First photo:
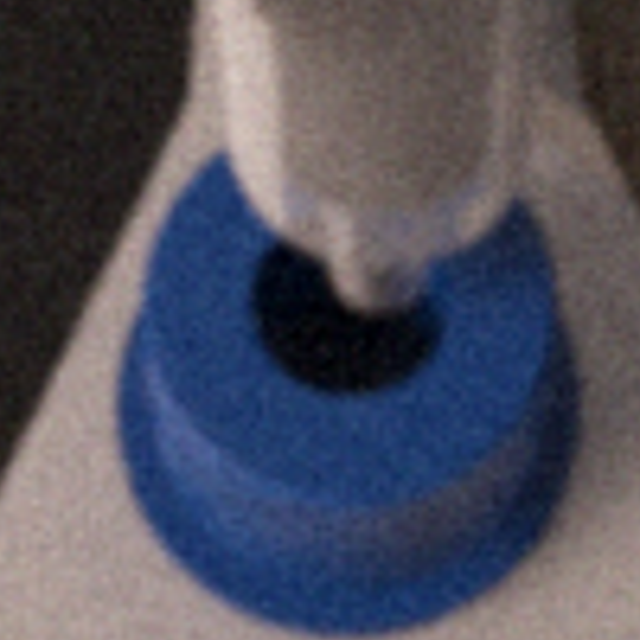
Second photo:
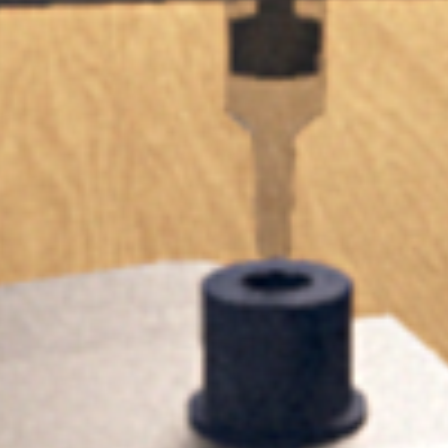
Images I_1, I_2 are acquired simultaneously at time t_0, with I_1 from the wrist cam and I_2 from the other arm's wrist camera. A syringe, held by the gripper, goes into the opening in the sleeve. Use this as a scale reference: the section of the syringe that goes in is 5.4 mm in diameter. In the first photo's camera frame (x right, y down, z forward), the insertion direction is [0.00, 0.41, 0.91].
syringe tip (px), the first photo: (380, 264)
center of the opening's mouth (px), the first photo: (349, 300)
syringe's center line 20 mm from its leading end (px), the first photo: (381, 107)
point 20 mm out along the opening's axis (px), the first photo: (351, 153)
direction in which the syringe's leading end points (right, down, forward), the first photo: [0.01, 0.41, 0.91]
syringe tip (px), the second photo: (273, 253)
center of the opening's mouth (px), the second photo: (276, 281)
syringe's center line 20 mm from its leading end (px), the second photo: (274, 94)
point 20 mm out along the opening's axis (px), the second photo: (276, 124)
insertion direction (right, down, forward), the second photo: [-0.04, 0.92, 0.39]
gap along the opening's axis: 4.0 mm
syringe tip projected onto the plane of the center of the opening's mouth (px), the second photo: (273, 284)
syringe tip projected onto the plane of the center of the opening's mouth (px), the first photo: (379, 291)

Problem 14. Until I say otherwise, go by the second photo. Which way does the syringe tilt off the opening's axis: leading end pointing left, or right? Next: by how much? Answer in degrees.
1° left

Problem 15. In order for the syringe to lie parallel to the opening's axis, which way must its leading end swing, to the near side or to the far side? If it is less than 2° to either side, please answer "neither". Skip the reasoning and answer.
neither
